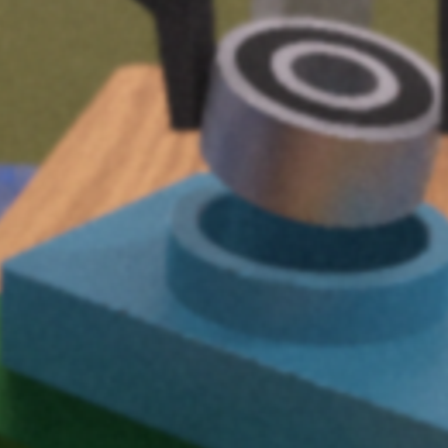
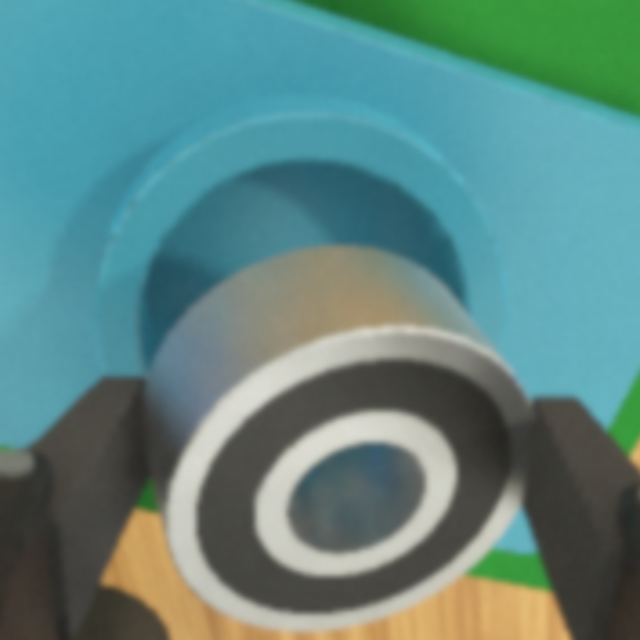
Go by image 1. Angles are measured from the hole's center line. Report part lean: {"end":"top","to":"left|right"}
{"end":"top","to":"right"}
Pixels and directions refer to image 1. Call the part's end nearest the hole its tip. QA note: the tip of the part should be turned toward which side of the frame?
Right
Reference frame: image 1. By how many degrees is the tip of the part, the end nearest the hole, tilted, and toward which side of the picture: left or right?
8° to the left
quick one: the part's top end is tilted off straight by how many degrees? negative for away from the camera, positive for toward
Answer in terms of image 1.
+10°
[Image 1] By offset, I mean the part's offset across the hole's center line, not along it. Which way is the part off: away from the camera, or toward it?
toward
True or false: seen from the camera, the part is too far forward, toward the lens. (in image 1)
True
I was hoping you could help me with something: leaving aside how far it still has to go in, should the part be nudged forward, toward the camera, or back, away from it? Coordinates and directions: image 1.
back
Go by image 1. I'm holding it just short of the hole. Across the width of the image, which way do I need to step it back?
To the right.
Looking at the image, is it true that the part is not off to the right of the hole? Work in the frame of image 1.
Yes
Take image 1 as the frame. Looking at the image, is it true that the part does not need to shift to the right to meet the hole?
No
